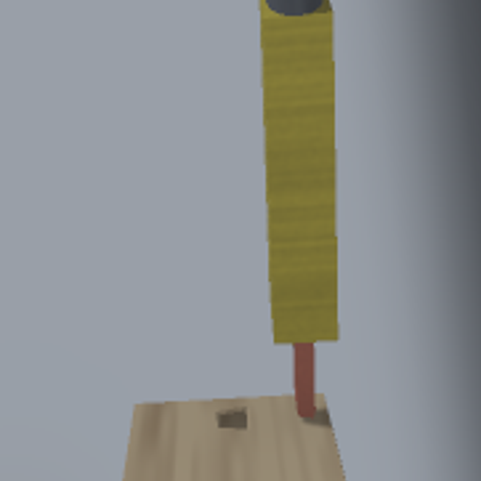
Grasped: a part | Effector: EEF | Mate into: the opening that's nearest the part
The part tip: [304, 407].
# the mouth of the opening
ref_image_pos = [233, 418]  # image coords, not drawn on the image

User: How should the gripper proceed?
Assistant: Swing the part's tail end 8° away from the camera, pivoting on its tip. Shift the part 7.3 mm left. Then guide it straight in.
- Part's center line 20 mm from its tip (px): [299, 217]
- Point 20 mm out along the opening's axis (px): [225, 224]
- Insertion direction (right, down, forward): [0.09, 0.94, 0.34]
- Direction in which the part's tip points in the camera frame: [0.11, 0.88, 0.46]

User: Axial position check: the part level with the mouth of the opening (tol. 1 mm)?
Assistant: Yes
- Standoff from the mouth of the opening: 0.8 mm
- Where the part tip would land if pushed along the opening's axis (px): [305, 415]
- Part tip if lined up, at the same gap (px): [233, 410]
